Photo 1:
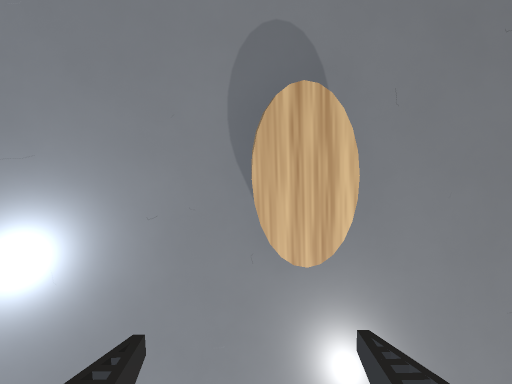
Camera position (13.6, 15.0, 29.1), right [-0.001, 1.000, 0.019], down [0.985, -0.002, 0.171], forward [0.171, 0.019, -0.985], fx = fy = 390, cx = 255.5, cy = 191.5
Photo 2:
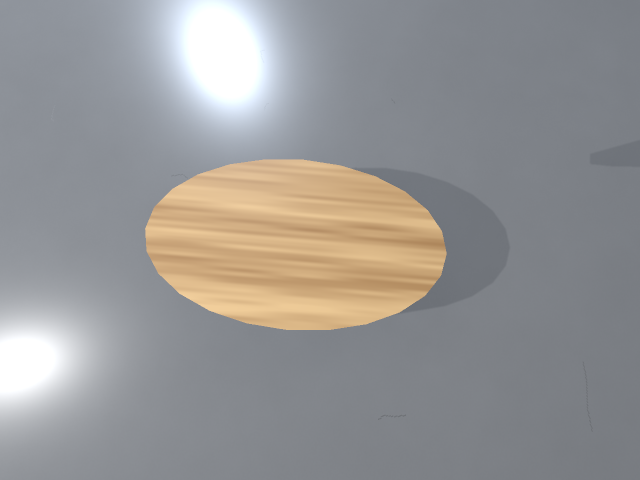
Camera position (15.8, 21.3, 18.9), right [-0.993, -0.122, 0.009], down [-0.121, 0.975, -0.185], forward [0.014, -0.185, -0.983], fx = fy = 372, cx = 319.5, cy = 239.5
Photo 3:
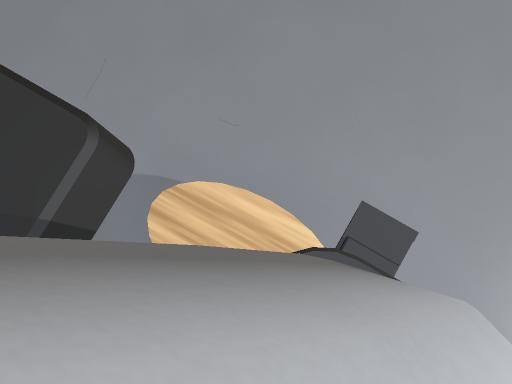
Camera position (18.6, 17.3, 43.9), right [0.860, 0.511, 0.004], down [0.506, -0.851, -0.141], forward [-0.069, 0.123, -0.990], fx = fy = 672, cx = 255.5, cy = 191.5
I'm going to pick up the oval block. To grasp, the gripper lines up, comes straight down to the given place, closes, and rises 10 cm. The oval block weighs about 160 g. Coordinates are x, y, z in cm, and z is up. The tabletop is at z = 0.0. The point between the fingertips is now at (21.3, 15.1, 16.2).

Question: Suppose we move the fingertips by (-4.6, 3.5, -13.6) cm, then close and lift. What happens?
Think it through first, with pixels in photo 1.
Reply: Open fingertips: (246, 172) and (357, 170)
Their height above the table: 2.7 cm
Way in: clear.
The fingers overlap it by 1.4 cm from their tips.
Width at the pads: 6.9 cm
Once gripped, the pads press on it head-on.
Weight: about 160 g
Center of mass: (301, 173), 0.3 cm horizontally from the middle of where it's gripped
The pads can hold that.
Answer: It's held firmly, and lifts cleanly.

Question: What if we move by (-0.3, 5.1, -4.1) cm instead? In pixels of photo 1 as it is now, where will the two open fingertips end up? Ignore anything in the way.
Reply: (278, 288) and (441, 285)

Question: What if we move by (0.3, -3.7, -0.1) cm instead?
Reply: (44, 350) and (255, 346)
